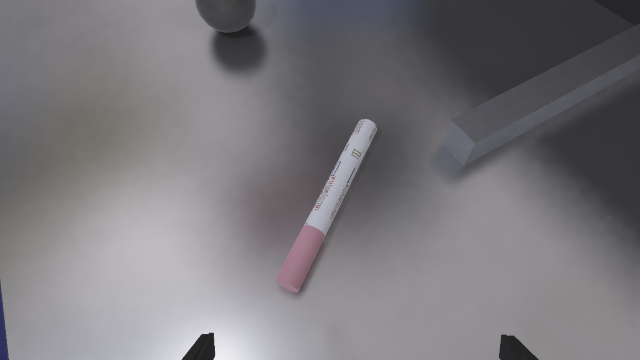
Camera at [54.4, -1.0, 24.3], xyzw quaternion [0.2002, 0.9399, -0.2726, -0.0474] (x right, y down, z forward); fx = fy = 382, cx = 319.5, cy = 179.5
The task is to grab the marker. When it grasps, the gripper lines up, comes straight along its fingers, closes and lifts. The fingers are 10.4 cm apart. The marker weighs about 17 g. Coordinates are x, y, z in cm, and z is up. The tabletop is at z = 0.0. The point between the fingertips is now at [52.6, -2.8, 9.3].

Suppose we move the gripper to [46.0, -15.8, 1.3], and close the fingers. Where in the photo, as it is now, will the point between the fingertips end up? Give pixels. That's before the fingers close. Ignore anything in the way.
[349, 152]

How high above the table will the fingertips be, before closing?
1.3 cm

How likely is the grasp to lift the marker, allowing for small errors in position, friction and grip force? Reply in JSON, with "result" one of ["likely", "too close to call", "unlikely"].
{"result": "too close to call"}
